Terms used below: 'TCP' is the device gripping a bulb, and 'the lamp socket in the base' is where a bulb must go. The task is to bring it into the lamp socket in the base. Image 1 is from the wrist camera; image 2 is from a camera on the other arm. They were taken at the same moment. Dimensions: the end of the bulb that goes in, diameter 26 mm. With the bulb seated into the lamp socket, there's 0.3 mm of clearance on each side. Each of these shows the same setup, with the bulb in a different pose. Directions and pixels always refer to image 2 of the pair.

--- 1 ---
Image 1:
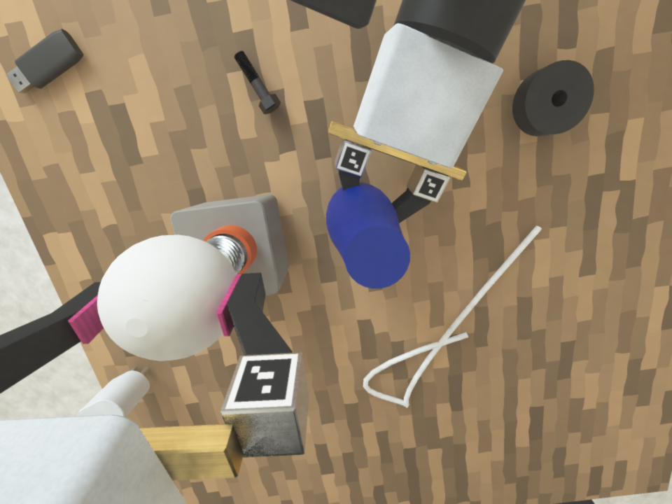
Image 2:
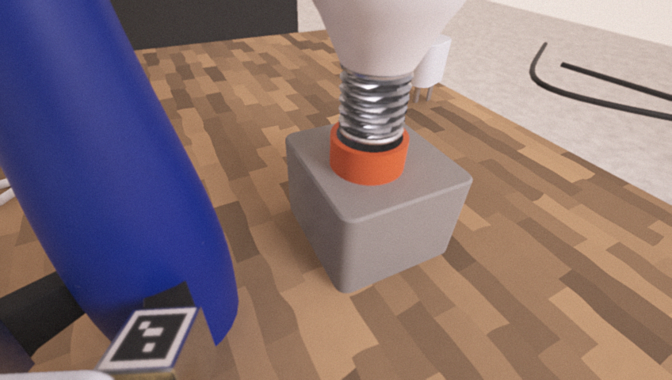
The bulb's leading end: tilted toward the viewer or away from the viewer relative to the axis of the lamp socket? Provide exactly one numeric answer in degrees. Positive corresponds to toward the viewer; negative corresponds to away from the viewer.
0

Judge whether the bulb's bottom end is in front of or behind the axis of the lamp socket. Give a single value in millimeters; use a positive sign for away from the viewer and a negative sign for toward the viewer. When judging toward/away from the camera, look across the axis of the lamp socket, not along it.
0.0

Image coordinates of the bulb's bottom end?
[370, 128]

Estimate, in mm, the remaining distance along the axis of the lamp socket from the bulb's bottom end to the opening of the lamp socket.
2.3 mm

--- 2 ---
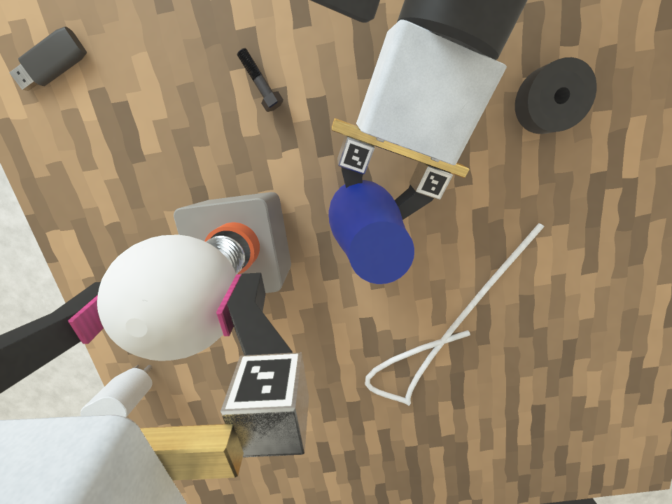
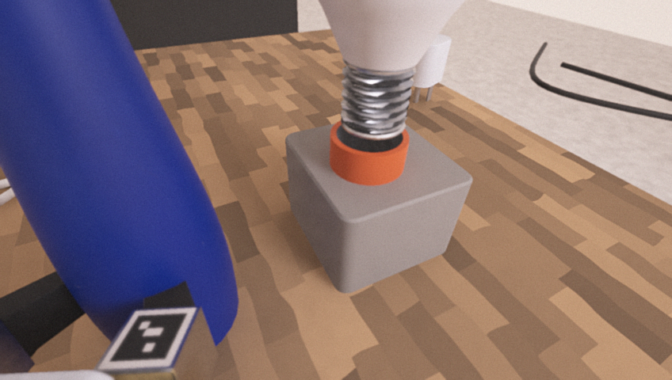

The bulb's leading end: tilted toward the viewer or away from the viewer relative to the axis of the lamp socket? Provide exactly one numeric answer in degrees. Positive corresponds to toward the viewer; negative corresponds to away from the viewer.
0

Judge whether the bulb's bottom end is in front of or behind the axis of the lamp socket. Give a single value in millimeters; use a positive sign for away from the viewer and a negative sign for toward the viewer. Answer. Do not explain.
+2.2

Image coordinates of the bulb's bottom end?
[372, 124]

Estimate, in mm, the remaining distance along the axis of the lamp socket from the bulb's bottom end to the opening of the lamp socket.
3.1 mm

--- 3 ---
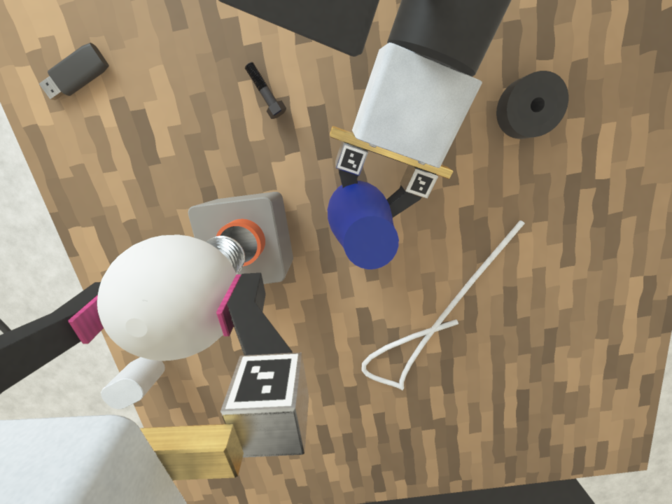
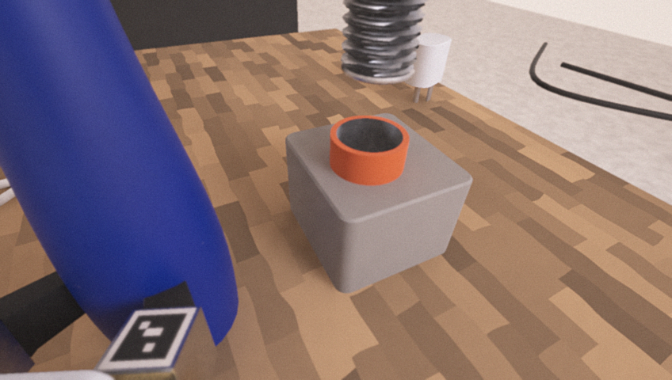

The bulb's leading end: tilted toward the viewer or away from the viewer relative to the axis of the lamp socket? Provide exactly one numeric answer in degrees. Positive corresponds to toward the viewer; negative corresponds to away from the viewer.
0

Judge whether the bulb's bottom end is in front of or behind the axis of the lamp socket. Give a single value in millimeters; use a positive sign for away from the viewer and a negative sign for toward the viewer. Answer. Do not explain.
0.0

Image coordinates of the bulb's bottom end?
[376, 71]

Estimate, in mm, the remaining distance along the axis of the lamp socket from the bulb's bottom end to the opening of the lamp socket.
25.0 mm

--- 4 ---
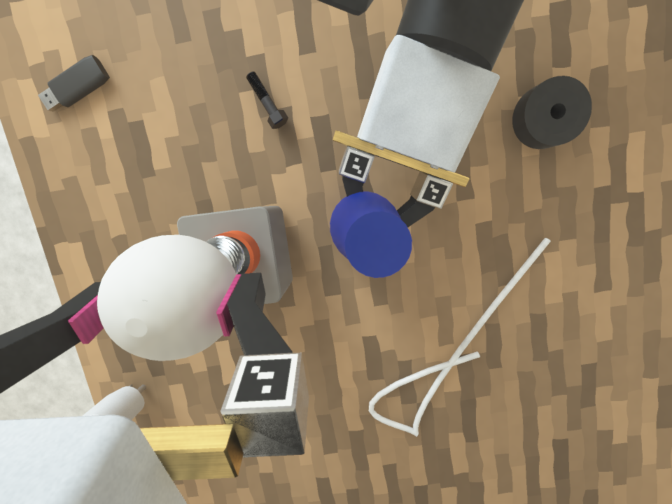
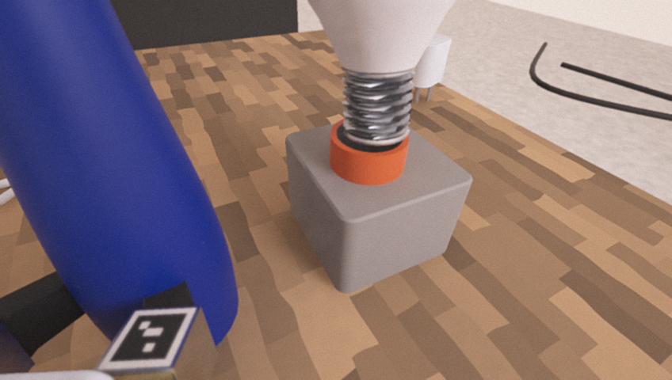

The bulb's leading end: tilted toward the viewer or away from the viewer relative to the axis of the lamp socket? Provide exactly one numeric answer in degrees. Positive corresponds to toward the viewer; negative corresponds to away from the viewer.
+5

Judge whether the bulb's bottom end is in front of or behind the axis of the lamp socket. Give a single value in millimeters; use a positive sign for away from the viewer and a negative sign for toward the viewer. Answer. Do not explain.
-0.9

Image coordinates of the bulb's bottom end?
[375, 132]

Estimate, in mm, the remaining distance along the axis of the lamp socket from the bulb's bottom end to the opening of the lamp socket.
1.6 mm

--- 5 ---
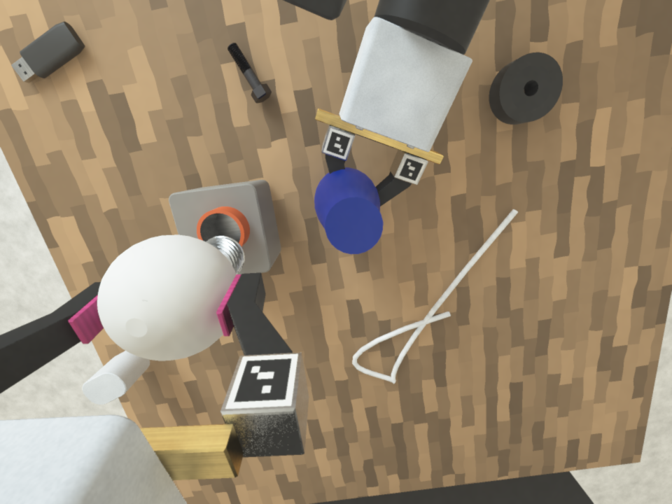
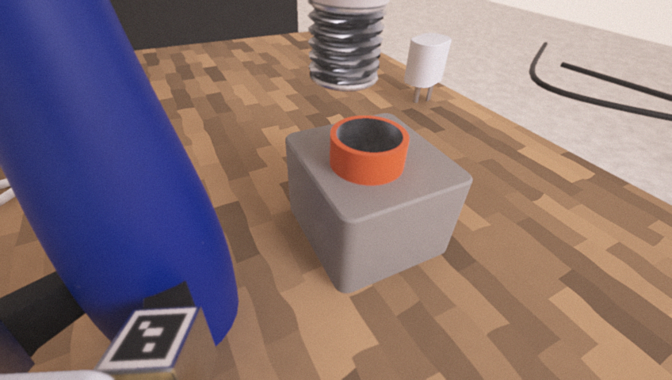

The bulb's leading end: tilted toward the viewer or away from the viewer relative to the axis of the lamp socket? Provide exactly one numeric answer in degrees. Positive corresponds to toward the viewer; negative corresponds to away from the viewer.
0

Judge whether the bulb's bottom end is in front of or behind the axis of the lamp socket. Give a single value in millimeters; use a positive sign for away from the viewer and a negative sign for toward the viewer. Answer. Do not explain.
+4.9

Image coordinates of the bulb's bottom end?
[343, 78]

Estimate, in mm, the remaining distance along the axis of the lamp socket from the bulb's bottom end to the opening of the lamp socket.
19.9 mm
